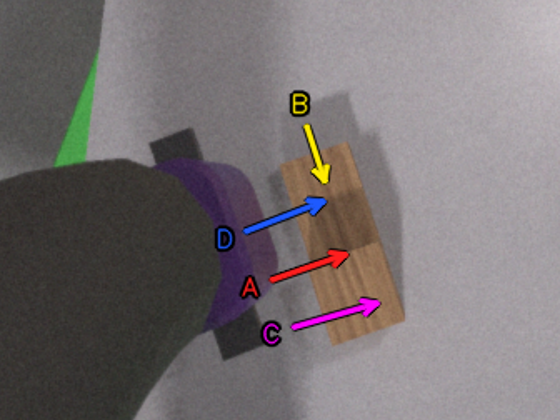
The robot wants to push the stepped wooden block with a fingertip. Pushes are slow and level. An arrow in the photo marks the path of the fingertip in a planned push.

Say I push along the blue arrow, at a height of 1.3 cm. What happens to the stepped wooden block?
It slides, and turns clockwise by about 20° (seen from above).

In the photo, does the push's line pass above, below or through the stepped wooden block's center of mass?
Above it

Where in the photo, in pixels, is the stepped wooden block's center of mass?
(346, 254)

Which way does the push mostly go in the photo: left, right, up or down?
right
